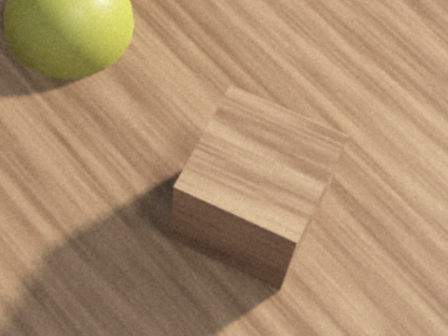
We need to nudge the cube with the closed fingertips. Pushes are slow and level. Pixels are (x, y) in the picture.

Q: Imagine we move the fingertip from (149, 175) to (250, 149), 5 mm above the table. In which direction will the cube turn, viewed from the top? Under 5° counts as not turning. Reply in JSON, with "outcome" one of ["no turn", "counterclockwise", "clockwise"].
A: {"outcome": "clockwise"}
